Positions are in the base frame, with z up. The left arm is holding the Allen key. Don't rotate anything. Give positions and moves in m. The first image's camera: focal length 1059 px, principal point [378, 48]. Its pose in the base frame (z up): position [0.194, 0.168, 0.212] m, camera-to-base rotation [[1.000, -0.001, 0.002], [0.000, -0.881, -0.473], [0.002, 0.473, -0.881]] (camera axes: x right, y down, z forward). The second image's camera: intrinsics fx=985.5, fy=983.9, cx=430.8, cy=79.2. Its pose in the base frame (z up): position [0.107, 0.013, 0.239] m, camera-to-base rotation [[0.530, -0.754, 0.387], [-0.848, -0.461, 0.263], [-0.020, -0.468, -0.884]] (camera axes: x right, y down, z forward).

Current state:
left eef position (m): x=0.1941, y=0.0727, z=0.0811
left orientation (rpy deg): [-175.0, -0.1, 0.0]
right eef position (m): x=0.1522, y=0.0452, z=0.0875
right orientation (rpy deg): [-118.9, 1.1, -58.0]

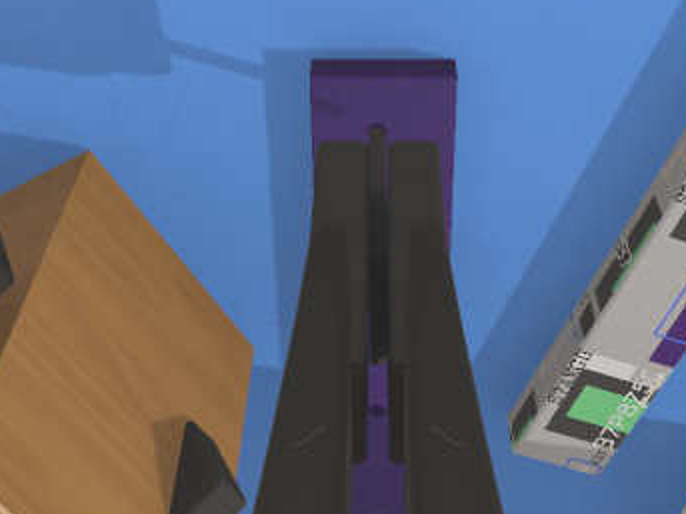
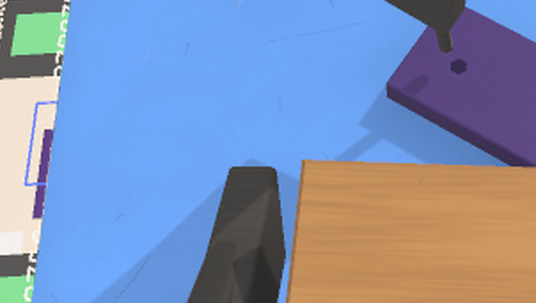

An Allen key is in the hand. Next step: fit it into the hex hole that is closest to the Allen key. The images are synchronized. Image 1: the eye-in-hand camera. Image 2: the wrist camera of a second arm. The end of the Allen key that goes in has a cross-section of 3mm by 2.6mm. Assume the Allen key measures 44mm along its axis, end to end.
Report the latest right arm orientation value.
[-118.9, 1.1, -58.0]
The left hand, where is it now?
x=0.1941, y=0.0727, z=0.0811
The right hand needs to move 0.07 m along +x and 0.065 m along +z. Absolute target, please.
x=0.2222, y=0.0452, z=0.1525
